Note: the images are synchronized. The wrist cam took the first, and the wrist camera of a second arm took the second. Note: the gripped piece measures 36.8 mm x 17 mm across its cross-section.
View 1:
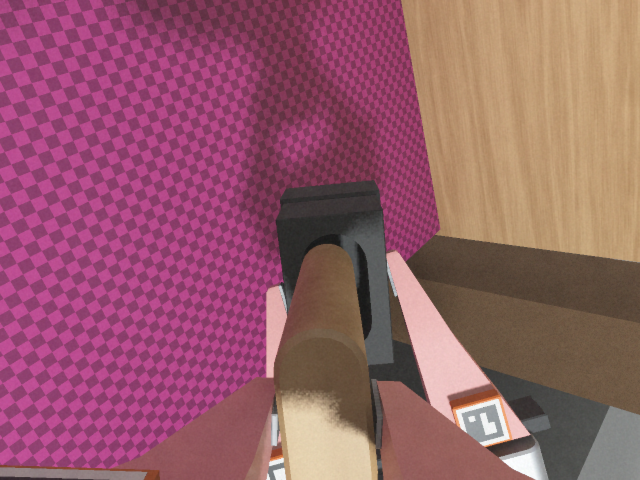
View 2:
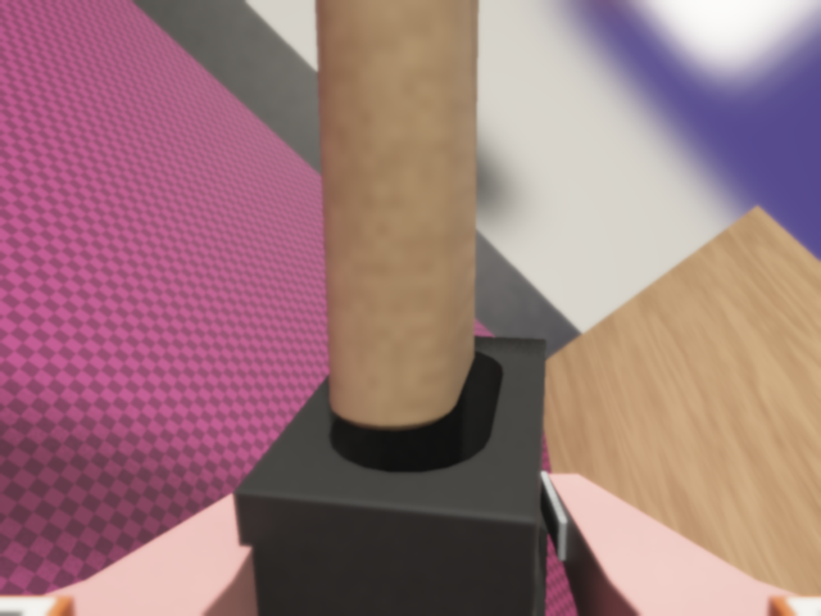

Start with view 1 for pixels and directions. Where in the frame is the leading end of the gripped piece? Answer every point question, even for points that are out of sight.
[330, 297]
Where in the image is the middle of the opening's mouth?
[337, 294]
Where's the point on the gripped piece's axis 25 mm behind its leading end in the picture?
[329, 322]
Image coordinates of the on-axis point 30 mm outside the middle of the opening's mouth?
[337, 331]
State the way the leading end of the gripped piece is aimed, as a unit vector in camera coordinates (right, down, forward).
[0.01, -0.17, 0.99]
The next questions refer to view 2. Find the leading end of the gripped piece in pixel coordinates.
[409, 382]
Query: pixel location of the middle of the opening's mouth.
[424, 397]
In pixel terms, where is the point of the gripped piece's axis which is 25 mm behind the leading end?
[407, 215]
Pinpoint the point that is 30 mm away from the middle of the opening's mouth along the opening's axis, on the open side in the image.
[419, 198]
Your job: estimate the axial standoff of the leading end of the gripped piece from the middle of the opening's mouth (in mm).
2.2
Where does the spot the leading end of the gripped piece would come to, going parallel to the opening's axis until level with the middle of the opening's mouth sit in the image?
[409, 396]
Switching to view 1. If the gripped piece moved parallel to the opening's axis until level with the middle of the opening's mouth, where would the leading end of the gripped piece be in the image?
[330, 294]
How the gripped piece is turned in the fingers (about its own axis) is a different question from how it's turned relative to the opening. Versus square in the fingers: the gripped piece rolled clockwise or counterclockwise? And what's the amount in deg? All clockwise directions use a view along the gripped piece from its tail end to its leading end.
7° counterclockwise
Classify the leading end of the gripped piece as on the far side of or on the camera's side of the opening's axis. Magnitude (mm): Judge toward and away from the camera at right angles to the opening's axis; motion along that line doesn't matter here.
0.2 mm to the far side
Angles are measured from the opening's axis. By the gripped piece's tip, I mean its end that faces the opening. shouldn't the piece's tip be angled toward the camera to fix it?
yes
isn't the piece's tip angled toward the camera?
no
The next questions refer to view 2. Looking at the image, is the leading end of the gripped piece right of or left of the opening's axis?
Left
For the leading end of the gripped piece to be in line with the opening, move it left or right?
Right
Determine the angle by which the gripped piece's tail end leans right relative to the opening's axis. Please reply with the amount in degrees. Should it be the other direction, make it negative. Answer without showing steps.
1
